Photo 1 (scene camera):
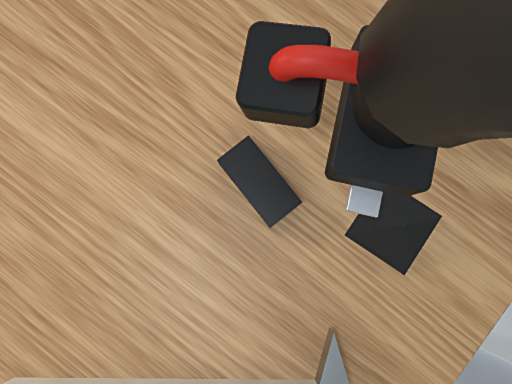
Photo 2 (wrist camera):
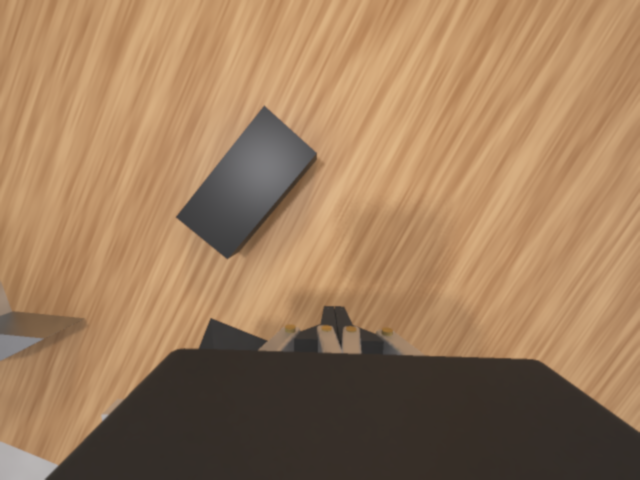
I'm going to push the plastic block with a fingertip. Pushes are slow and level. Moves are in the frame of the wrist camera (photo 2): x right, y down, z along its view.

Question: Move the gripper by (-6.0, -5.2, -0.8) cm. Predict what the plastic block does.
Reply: It slides, and turns clockwise by about 35° (seen from above).
